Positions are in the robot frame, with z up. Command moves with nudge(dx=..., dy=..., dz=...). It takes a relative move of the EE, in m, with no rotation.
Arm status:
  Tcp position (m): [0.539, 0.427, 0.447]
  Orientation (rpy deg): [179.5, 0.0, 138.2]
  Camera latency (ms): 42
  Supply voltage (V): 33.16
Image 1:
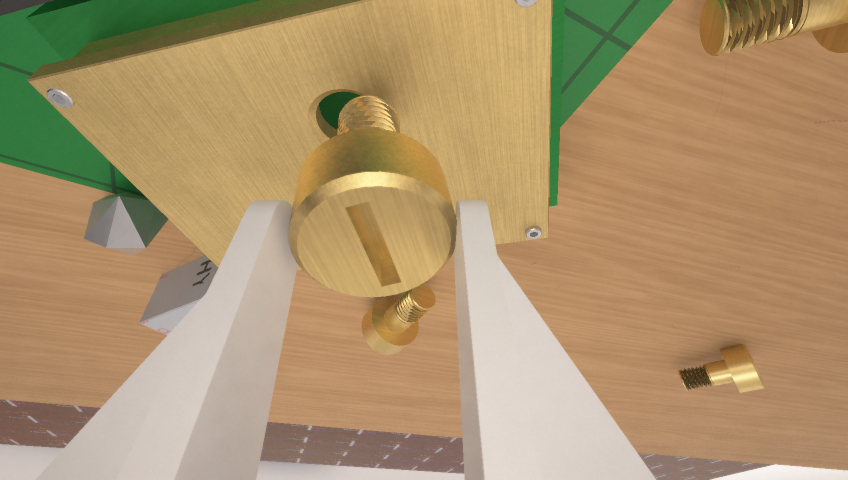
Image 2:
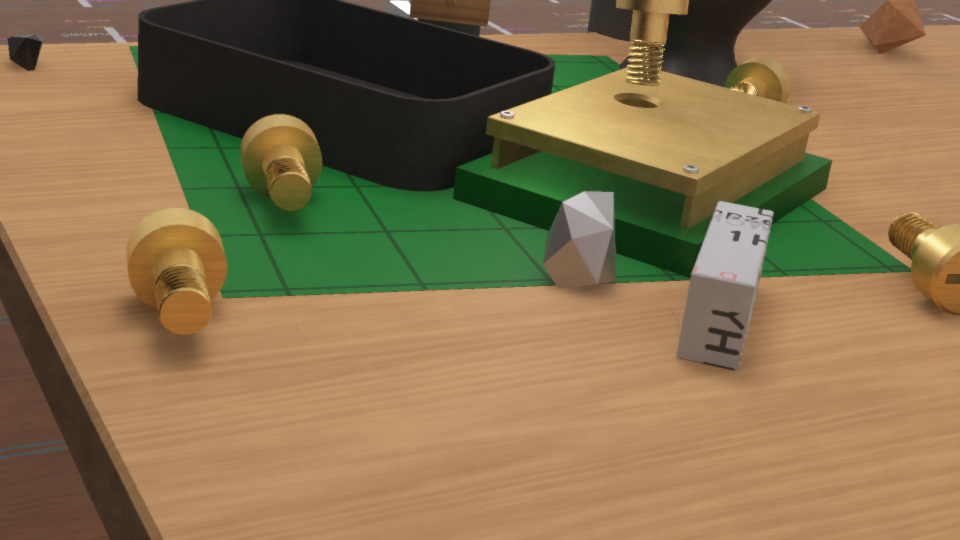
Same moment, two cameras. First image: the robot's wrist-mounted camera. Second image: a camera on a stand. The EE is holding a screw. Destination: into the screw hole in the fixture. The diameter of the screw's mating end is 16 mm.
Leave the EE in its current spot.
nudge(dx=0.000, dy=0.000, dz=0.000)
